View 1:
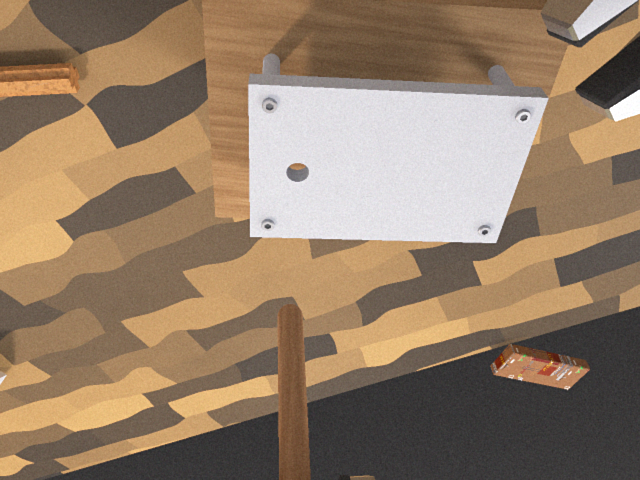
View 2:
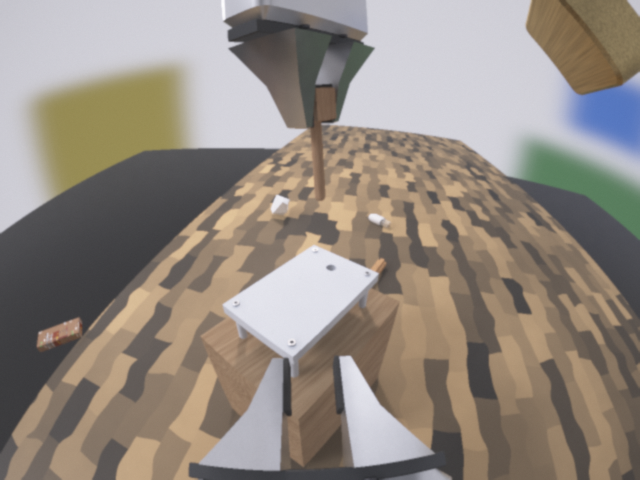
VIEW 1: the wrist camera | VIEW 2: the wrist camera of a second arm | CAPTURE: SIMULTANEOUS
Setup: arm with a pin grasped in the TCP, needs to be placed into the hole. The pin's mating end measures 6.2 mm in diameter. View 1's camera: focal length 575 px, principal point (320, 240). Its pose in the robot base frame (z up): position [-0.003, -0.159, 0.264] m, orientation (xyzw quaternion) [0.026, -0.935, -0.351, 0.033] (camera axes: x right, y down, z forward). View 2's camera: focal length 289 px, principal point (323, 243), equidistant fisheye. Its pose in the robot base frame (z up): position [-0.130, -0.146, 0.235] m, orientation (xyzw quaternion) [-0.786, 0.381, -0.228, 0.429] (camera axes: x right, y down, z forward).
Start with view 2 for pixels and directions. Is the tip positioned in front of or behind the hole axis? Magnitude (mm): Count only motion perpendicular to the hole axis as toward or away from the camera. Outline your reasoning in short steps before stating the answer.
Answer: View 2: tip at (320, 200), hole at (331, 267)
View 1: tip at (289, 306), hole at (297, 172)
Let g be the gap along the axis, d the offset away from view 2's camera, and s the offset to the right in view 2
s ≈ -8.1 mm
In view 2 it looks 38.2 mm out along the axis: 0.8 g + 0.59 d + 0.02 s = 38.2
In view 1 it looks -2.8 mm across the axis (right is positive): -0.85 d - 0.53 s = -2.8
Solving: g = 41.8 mm, d = 8.3 mm
=> Behind, 8.3 mm

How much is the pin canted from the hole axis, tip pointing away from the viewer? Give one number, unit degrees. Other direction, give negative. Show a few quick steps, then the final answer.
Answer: If it were straight, the pin would be seen about 67° from end-on
It's seen about 69° from end-on
Its back end leans 69 - 67 = 2° away from the viewer, so its tip points toward the viewer
=> -2

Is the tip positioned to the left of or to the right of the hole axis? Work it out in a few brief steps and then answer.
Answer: Tip at (320, 200), hole at (331, 267)
Gap along the axis ≈ 41.5 mm
Pushed straight in, it lands at (318, 259)
Its miss has a component of 12.7 px to the left
Scale that way ≈ 1.56 px/mm
Offset = 12.7 / 1.56 = 8.1 mm
=> Left

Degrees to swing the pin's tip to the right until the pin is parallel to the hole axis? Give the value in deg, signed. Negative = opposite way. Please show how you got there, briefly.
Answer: Tip at (320, 200)
50 mm back along its center line: (315, 113)
If it were straight, that would be at (323, 113)
The difference has a component of 8.3 px to the left
At about 1.91 px/mm, that's 8.3 / 1.91 = 4.3 mm
Its back end leans asin(4.3 / 50) = 5° that way, so its tip points to the right
=> -5

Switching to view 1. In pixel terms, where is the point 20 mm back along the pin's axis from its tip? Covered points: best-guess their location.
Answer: (292, 378)

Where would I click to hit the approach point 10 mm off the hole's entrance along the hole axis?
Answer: (298, 193)

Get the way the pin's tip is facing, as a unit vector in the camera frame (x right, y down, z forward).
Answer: [-0.06, -0.72, 0.69]

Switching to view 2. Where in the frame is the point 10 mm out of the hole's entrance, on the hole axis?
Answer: (332, 254)

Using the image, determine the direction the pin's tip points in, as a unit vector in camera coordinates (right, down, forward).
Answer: [0.05, 0.87, 0.50]

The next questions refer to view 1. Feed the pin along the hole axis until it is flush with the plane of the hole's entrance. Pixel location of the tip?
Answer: (289, 203)
